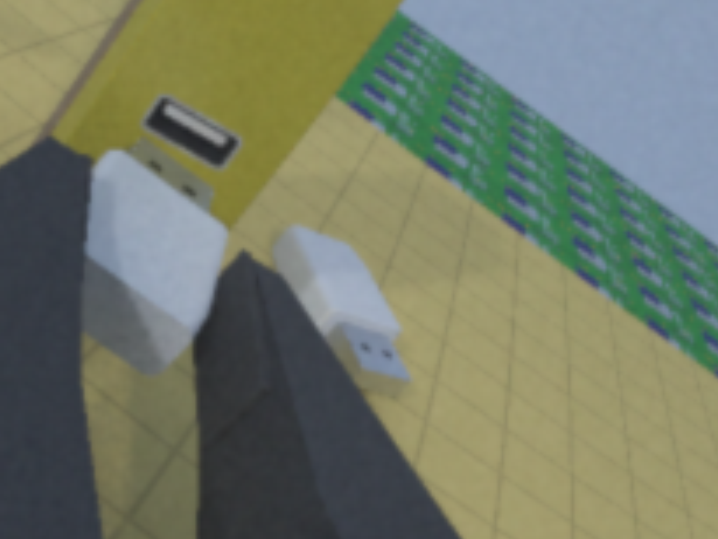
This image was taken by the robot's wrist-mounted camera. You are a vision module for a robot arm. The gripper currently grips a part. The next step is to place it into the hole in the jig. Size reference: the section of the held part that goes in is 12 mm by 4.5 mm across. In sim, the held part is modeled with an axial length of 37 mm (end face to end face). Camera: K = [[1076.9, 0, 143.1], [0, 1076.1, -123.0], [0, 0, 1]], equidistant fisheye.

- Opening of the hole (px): (191, 132)
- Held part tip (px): (168, 174)
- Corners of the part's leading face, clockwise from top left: (142, 134), (215, 189), (195, 213), (122, 159)
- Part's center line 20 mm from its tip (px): (141, 240)
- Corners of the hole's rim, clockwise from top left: (163, 95), (240, 140), (219, 168), (142, 124)
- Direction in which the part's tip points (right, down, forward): [0.18, -0.12, 0.98]
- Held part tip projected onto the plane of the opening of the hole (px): (170, 141)
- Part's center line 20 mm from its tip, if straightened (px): (165, 255)

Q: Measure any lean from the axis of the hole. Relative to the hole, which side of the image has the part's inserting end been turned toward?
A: Right

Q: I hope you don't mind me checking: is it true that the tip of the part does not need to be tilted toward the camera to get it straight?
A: No

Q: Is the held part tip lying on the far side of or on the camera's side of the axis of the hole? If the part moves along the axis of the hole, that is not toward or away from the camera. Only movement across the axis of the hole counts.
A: Far side
